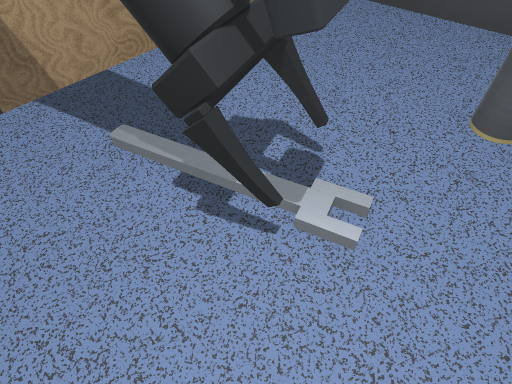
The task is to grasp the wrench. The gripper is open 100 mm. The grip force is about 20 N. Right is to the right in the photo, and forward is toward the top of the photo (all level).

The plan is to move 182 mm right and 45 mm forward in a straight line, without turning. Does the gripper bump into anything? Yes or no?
Yes
